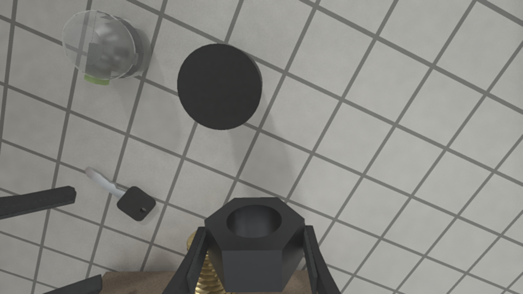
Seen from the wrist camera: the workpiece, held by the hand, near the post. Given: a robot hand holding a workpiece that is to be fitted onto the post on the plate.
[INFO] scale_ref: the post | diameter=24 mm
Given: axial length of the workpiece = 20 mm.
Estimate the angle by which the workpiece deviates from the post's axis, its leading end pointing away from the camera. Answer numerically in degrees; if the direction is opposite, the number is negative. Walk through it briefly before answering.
If it were straight, the workpiece would be seen about 48° from end-on
It's seen about 48° from end-on
Its tail end leans 48 - 48 = 0°
Answer: 0
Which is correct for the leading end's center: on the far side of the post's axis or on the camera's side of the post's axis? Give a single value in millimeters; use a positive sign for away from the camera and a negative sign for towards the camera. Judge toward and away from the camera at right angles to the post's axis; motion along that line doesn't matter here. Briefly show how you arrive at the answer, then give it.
Leading end at (255, 256), post at (208, 238)
Gap along the axis ≈ 1.8 mm
Pushed straight on, it lands at (255, 260)
Its miss has a component of 28.1 px towards the camera
Scale that way ≈ 1.38 px/mm
Offset = 28.1 / 1.38 = 20.4 mm
Answer: -20.4
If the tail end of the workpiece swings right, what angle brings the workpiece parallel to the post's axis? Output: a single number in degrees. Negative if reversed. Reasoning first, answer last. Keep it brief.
Leading end at (255, 256)
20 mm back along its center line: (254, 220)
If it were straight, that would be at (254, 220)
The difference has a component of 0.0 px left
At about 2.27 px/mm, that's 0.0 / 2.27 = 0.0 mm
Its tail end leans asin(0.0 / 20) = 0° that way
Answer: 0
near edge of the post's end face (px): (208, 252)
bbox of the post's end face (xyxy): [187, 225, 229, 252]
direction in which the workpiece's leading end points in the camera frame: [0.03, 0.95, 0.32]
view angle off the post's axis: 53°
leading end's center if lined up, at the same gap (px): (208, 235)
